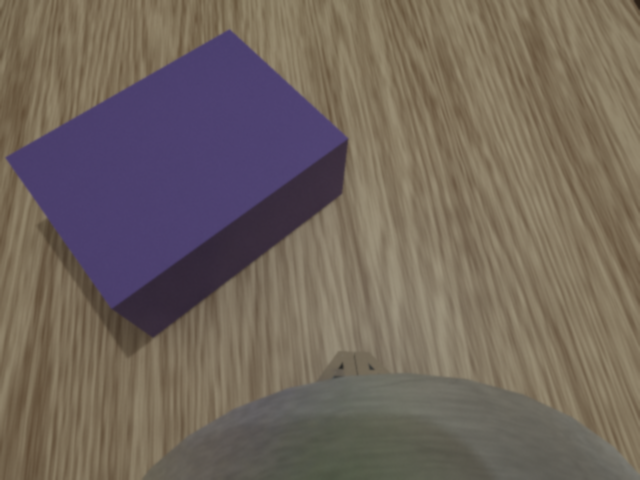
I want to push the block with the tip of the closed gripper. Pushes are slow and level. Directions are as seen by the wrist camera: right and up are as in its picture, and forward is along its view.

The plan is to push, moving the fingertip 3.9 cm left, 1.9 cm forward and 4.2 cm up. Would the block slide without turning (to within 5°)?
Yes
